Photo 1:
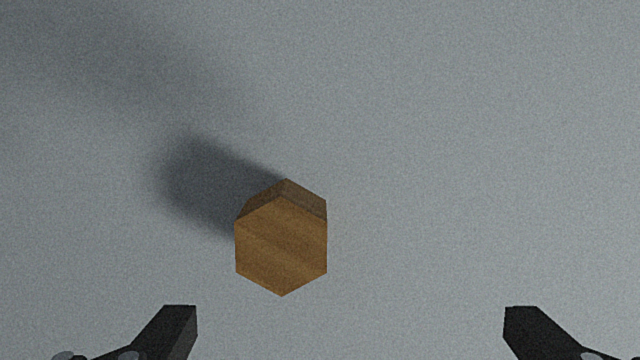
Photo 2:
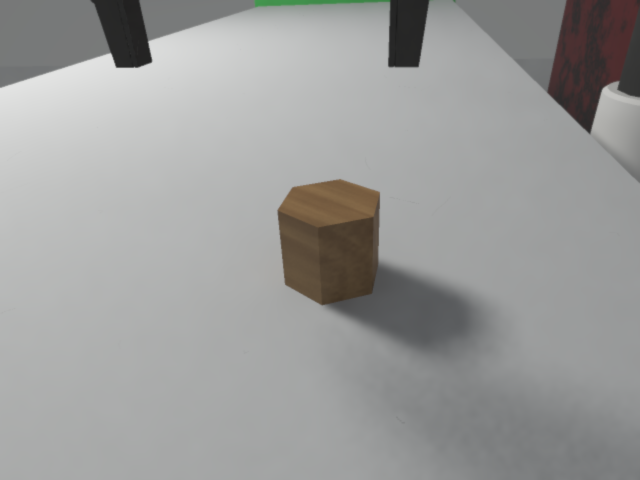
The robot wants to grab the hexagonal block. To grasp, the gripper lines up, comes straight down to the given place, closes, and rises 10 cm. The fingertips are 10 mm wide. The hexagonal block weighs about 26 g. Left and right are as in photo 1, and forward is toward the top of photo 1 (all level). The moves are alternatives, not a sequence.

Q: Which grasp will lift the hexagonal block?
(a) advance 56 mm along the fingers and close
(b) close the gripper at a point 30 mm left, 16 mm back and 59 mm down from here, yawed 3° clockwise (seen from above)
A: (a)

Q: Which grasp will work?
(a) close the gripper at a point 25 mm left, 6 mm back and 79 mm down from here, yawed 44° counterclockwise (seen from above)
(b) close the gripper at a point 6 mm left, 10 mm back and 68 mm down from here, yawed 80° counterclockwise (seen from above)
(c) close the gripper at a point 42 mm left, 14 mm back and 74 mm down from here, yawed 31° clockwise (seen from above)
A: (a)

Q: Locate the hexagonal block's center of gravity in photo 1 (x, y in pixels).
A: (284, 233)

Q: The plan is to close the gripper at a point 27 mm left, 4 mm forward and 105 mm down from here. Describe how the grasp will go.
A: A finger hits the table on the way in.

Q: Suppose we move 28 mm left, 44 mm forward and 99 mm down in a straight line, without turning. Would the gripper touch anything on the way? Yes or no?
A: Yes
